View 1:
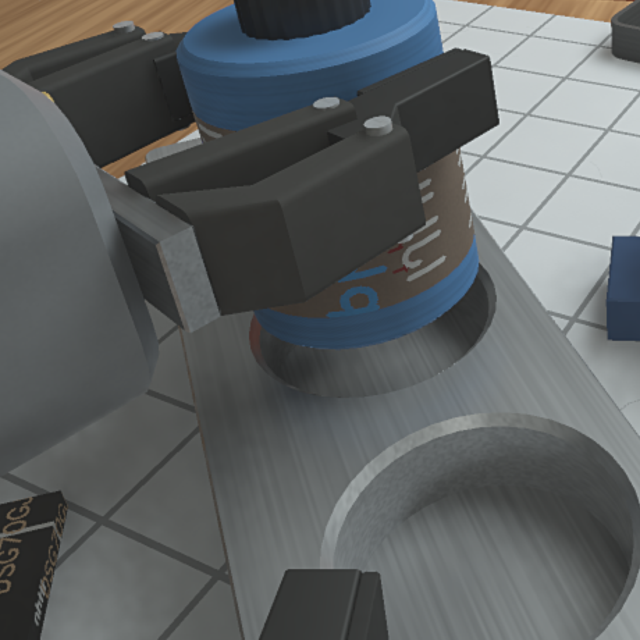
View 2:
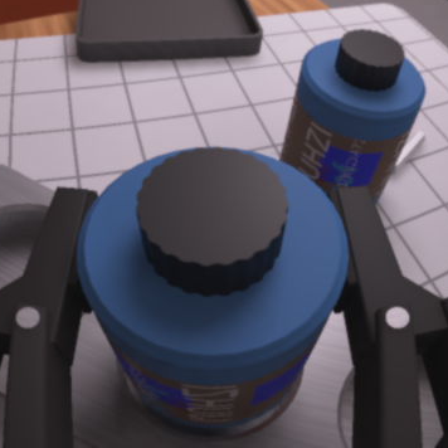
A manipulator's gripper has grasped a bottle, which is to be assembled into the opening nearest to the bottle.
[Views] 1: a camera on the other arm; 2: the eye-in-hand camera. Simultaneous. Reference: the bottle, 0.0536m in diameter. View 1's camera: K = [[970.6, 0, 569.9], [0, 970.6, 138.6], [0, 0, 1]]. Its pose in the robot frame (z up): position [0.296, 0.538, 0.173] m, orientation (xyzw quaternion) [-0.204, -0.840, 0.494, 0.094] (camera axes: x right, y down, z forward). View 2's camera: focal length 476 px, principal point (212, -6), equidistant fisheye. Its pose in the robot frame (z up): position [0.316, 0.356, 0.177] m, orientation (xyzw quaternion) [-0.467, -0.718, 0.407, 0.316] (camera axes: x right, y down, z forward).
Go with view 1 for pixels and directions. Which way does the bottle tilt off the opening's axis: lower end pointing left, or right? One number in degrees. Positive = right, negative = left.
2
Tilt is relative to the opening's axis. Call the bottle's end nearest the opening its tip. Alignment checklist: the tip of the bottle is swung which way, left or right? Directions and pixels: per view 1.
right
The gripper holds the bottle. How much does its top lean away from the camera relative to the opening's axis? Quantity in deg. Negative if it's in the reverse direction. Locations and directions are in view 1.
4
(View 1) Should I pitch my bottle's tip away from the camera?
Yes.
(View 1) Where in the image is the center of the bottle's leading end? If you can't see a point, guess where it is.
(369, 282)
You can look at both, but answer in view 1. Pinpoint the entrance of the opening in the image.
(374, 309)
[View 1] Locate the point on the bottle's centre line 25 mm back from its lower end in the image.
(348, 192)
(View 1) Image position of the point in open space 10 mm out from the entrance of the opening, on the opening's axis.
(368, 276)
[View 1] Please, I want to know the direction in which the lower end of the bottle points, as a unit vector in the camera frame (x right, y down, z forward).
[0.10, 0.89, 0.45]
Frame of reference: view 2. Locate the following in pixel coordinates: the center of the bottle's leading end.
(213, 349)
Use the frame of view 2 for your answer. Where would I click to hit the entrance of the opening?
(211, 356)
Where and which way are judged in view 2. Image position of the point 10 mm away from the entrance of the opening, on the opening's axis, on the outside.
(213, 346)
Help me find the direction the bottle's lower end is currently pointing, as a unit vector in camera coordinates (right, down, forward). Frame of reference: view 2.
[0.00, 0.88, 0.47]
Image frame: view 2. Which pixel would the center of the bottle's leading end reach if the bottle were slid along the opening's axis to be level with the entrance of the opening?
(211, 356)
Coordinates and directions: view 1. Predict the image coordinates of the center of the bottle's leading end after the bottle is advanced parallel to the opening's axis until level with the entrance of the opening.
(374, 309)
